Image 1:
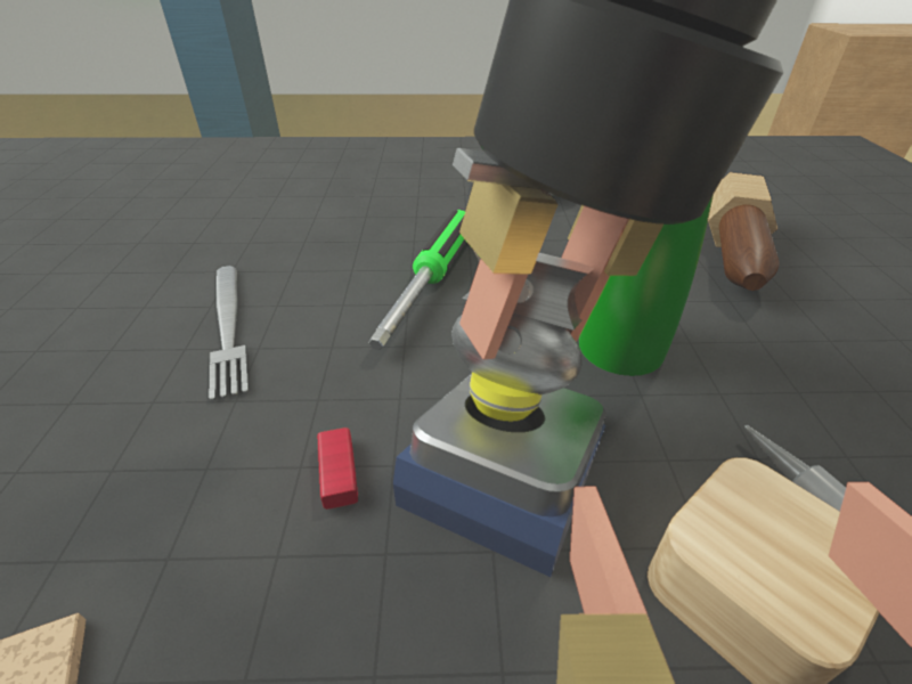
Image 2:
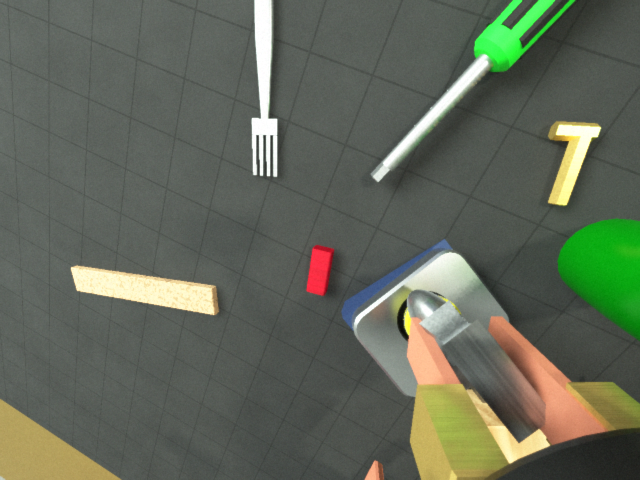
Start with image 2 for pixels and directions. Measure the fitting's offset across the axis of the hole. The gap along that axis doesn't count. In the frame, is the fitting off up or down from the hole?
up
